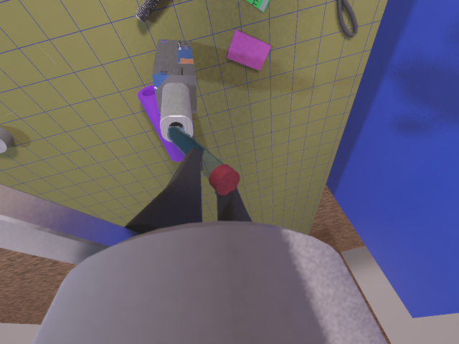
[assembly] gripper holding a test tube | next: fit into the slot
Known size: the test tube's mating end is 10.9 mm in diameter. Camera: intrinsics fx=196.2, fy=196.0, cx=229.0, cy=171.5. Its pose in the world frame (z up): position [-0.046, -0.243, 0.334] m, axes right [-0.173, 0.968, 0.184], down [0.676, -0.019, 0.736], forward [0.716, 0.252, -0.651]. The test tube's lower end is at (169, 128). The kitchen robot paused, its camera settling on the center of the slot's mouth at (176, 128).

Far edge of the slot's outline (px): (176, 134)
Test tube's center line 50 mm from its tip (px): (207, 163)
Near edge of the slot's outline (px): (176, 121)
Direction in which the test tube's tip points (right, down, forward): [-0.58, -0.51, 0.63]
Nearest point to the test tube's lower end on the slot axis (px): (176, 144)
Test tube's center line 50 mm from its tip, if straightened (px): (168, 186)
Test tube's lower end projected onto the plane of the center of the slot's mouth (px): (170, 112)

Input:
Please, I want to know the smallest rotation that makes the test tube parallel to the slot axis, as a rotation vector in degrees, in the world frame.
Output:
[24, 13, 0]

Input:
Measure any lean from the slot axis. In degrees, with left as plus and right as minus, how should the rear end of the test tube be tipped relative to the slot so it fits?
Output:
+23°

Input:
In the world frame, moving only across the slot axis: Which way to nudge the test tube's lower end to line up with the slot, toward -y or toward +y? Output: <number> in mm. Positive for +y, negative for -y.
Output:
4

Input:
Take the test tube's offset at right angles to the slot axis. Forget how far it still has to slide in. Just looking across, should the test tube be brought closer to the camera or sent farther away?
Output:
farther away

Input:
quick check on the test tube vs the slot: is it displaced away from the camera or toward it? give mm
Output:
toward the camera, 14 mm

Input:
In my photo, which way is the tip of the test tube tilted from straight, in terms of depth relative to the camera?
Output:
Away from the camera

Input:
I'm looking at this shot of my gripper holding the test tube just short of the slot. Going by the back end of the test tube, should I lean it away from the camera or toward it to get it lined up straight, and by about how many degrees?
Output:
Away from the camera, 14°

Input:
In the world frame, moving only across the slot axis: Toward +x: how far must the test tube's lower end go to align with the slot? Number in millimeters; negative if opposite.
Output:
14
